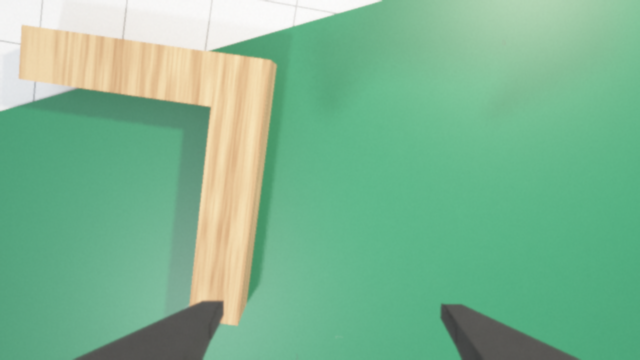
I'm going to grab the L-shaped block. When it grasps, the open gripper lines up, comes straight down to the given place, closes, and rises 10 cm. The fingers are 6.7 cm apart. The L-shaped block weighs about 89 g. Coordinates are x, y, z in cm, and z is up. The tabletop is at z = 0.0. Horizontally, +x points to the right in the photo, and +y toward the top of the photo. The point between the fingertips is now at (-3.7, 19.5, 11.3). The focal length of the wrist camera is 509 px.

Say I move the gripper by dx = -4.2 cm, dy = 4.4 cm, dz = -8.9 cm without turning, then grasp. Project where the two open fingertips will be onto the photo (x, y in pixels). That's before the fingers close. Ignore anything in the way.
(170, 142) and (313, 144)

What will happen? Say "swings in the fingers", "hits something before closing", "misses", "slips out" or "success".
success
